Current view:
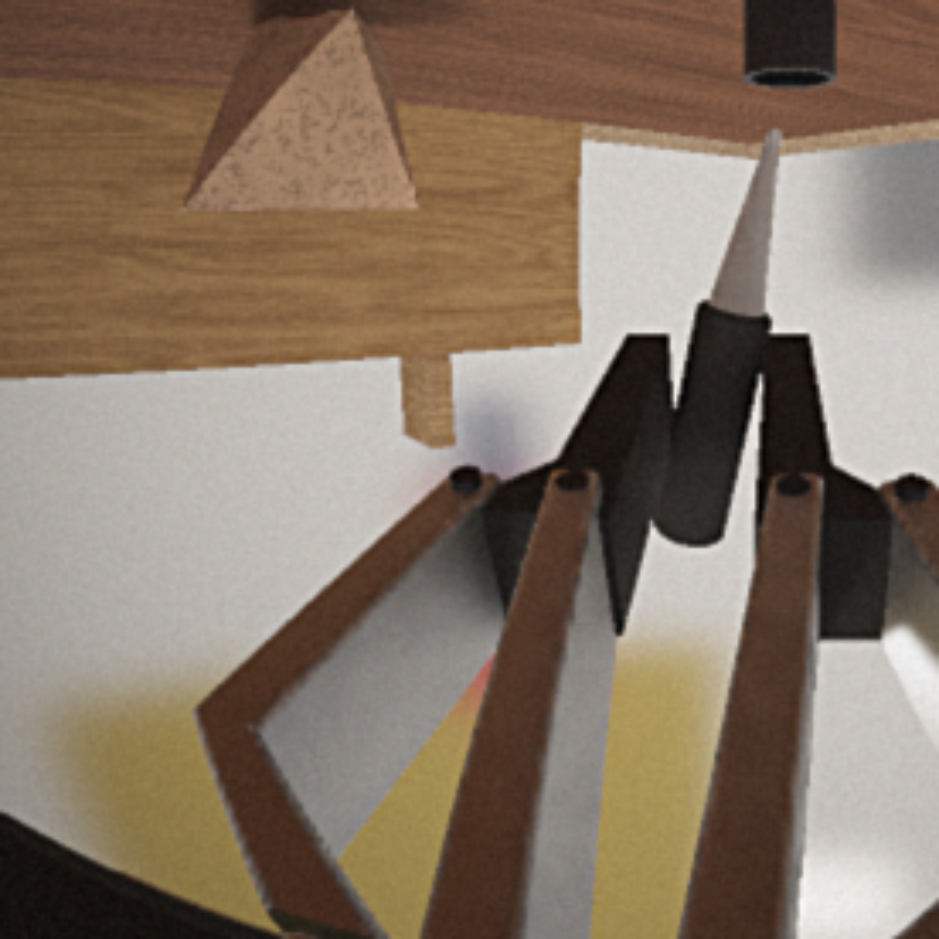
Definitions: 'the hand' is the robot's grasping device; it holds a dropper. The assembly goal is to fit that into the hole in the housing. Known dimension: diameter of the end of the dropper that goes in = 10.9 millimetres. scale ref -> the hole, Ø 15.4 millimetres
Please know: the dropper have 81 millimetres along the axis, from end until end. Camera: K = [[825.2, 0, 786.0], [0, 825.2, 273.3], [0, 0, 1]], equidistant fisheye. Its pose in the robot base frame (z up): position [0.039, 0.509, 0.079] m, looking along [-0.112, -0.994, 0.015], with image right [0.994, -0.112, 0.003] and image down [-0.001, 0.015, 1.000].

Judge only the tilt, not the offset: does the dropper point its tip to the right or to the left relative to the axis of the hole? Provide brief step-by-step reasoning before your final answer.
Tip at (775, 129)
50 mm back along its center line: (718, 388)
If it were straight, that would be at (776, 402)
The difference has a component of 59.5 px to the left
At about 5.33 px/mm, that's 59.5 / 5.33 = 11.2 mm
Its back end leans asin(11.2 / 50) = 13° that way, so its tip points to the right
=> right
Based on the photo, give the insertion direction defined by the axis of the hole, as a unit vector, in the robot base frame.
[0.00, 0.00, -1.00]
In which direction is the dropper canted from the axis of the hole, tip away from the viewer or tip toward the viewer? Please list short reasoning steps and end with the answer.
If it were straight, the dropper would be seen about 81° from end-on
It's seen about 88° from end-on
Its back end leans 88 - 81 = 7° away from the viewer, so its tip points toward the viewer
=> toward
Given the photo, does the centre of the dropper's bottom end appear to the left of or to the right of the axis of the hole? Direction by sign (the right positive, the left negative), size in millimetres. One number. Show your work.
Tip at (775, 129), hole at (790, 79)
Gap along the axis ≈ 11.3 mm
Pushed straight in, it lands at (775, 69)
Its miss has a component of 14.5 px to the left
Scale that way ≈ 5.27 px/mm
Offset = 14.5 / 5.27 = 2.8 mm
=> -2.8
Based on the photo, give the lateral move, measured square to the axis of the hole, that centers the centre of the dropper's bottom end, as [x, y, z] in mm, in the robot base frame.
[1.8, -8.2, 0.0]
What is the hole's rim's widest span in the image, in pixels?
79
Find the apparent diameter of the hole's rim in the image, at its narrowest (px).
17
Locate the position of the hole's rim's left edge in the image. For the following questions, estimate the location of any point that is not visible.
(750, 79)
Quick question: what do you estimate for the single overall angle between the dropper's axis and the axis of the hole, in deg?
15
